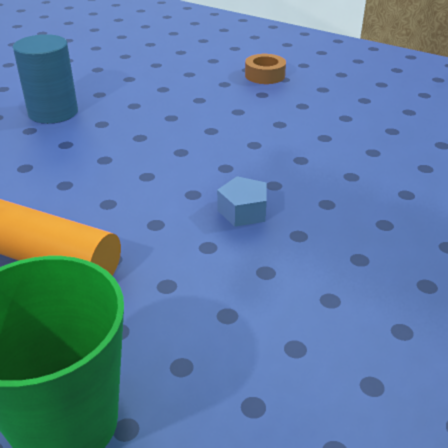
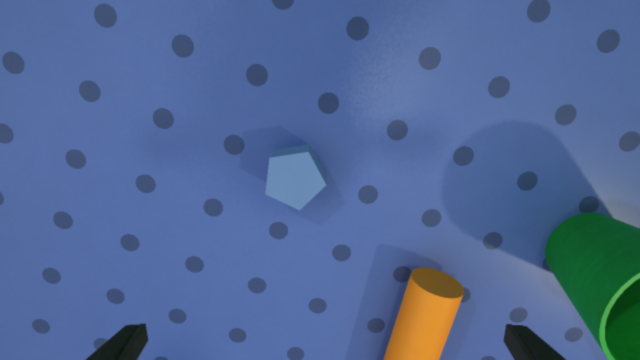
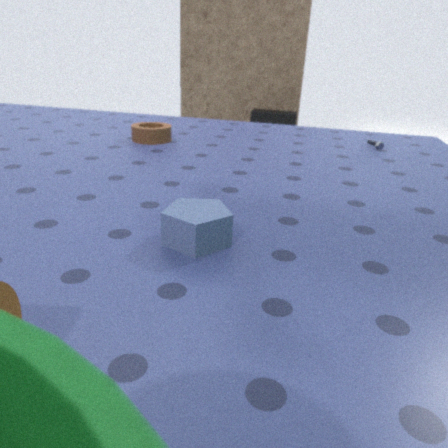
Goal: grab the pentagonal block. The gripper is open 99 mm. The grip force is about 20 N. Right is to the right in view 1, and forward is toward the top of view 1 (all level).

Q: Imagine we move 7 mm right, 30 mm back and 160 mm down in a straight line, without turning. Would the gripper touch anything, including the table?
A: No
